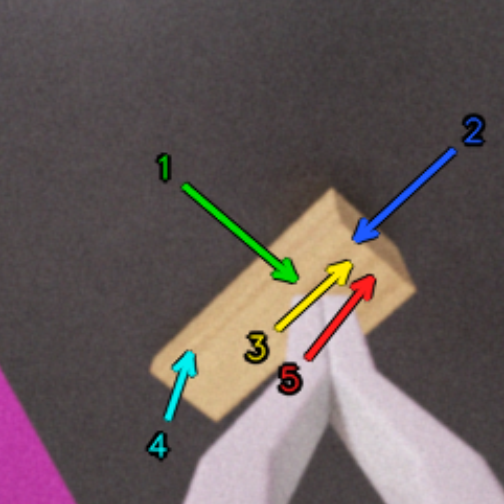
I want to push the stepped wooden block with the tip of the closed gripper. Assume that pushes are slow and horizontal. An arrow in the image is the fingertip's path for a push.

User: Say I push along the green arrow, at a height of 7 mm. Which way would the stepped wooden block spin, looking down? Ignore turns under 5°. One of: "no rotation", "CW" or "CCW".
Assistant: no rotation
